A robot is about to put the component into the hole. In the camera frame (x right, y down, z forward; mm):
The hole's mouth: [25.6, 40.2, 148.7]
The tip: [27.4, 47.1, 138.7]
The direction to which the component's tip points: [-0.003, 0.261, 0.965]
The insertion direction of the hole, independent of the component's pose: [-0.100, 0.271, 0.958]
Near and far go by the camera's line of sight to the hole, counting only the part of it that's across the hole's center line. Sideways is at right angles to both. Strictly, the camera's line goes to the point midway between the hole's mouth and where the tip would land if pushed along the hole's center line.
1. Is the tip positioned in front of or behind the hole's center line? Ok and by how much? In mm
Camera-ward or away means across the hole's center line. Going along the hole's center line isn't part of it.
Behind, 1.7 mm
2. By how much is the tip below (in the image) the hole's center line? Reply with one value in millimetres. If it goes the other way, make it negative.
9.2
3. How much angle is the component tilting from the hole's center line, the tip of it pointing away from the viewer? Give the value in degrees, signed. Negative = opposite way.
5
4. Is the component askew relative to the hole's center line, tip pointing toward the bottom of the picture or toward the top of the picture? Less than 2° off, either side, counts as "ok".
ok
